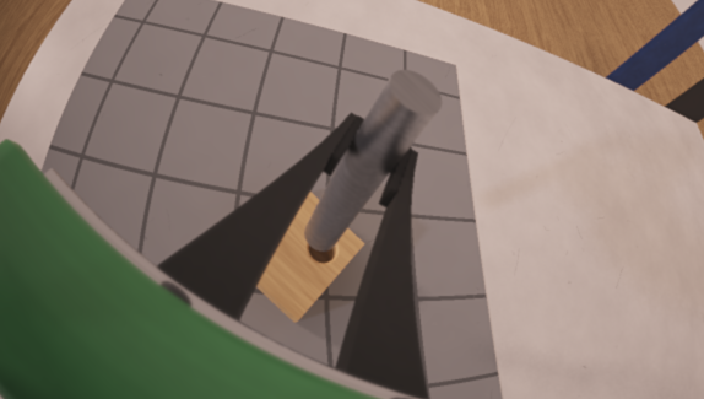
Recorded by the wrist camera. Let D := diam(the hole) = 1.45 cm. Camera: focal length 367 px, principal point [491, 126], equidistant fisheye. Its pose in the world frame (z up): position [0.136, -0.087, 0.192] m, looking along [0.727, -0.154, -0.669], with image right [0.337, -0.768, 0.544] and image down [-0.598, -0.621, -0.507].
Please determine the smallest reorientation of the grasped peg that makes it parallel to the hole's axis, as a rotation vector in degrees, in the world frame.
[0, -9, 0]

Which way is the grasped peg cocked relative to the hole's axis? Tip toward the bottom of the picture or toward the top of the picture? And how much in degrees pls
down, 9 deg

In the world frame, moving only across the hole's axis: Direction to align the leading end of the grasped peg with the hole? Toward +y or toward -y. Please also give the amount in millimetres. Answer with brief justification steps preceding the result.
Move to the right ≈ 5.8 mm, along [0.40, -0.92, 0.00]
Move toward the bottom of the picture ≈ -4.6 mm, along [-0.92, -0.40, 0.00]
y: 5.8 × -0.92 + -4.6 × -0.4 = -3.5 mm
=> -y, 3.5 mm

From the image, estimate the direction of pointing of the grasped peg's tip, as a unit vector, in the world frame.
[-0.16, -0.01, -0.99]

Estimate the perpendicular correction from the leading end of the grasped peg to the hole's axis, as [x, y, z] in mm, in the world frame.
[6.5, -3.5, 0.0]

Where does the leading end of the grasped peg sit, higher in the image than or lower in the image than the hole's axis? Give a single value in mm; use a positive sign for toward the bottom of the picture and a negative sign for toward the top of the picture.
4.6

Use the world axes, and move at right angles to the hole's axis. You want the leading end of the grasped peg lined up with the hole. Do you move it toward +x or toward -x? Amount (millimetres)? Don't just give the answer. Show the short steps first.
Move to the right ≈ 5.8 mm, along [0.40, -0.92, 0.00]
Move toward the bottom of the picture ≈ -4.6 mm, along [-0.92, -0.40, 0.00]
x: 5.8 × 0.4 + -4.6 × -0.92 = 6.6 mm
=> +x, 6.6 mm

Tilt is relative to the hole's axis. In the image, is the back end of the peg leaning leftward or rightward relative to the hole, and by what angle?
Rightward, 3°

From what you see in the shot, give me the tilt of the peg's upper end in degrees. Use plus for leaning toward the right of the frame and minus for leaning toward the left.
3°
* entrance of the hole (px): [322, 248]
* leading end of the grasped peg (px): [320, 235]
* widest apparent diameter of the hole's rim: 29 px
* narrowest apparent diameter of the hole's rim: 27 px
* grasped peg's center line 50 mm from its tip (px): [361, 171]
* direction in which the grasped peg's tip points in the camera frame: [-0.59, 0.60, 0.54]
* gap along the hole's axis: 36.6 mm
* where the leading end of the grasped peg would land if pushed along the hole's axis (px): [310, 254]
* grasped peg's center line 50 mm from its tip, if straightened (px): [347, 189]
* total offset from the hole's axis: 7.4 mm
